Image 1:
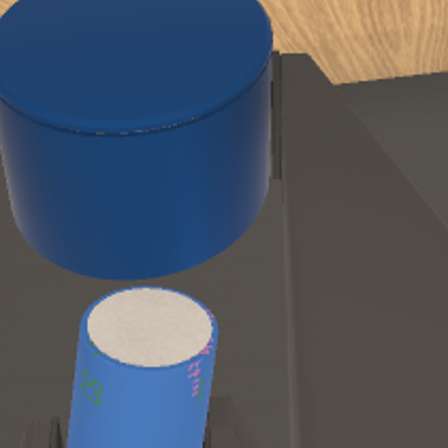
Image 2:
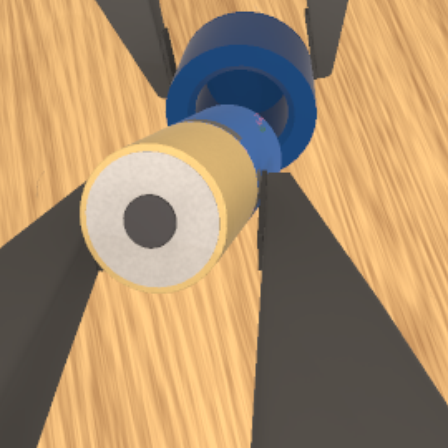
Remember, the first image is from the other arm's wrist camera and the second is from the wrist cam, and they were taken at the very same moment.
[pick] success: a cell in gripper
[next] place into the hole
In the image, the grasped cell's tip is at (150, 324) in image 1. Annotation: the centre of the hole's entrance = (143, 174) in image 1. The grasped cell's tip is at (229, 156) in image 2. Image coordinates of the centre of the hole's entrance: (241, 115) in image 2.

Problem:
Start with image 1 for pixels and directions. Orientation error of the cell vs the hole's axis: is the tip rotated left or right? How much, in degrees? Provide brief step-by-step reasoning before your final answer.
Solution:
Tip at (150, 324)
20 mm back along its center line: (138, 418)
If it were straight, that would be at (155, 389)
The difference has a component of 18.9 px left
At about 5.21 px/mm, that's 18.9 / 5.21 = 3.6 mm
Its back end leans asin(3.6 / 20) = 10° that way, so its tip points right
=> right, 10°
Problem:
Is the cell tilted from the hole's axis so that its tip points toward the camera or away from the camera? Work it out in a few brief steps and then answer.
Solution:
Tip at (150, 324)
20 mm back along its center line: (138, 418)
If it were straight, that would be at (155, 389)
The difference has a component of 29.9 px toward the camera
At about 4.85 px/mm, that's 29.9 / 4.85 = 6.2 mm
Its back end leans asin(6.2 / 20) = 18° that way, so its tip points away from the camera
=> away
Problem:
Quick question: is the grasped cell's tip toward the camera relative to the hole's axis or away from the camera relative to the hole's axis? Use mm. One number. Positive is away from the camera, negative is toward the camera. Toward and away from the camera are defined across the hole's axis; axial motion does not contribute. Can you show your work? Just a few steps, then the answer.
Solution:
Image 1: tip at (150, 324), hole at (143, 174)
Image 2: tip at (229, 156), hole at (241, 115)
Let g be the gap along the axis, d the offset away from image 1's camera, and s the offset to the right in image 1
s ≈ -0.8 mm
In image 1 it looks 27.4 mm out along the axis: 0.72 g - 0.69 d = 27.4
In image 2 it looks 10.5 mm out along the axis: 0.46 g + 0.88 d - 0.11 s = 10.5
Solving: g = 32.9 mm, d = -5.4 mm
=> -5.4
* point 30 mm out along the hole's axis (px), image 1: (152, 289)
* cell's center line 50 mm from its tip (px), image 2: (151, 220)
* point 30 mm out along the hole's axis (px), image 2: (233, 169)
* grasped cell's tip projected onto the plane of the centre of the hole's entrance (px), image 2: (238, 98)
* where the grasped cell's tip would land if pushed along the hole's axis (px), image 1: (140, 197)
